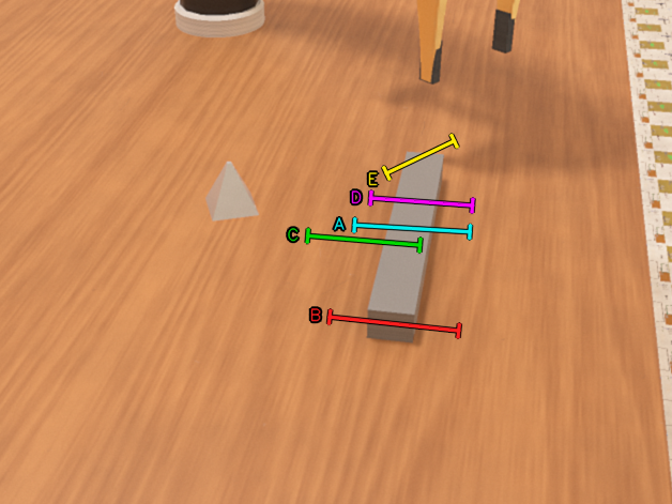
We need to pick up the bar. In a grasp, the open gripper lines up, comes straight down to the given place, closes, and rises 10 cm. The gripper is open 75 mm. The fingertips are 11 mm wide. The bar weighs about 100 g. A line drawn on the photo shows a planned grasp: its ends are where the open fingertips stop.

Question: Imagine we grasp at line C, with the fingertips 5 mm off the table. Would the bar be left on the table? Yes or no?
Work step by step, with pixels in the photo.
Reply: Open fingertips: (307, 235) and (420, 245)
Way in: a finger hits the bar at (421, 230).
Answer: Yes
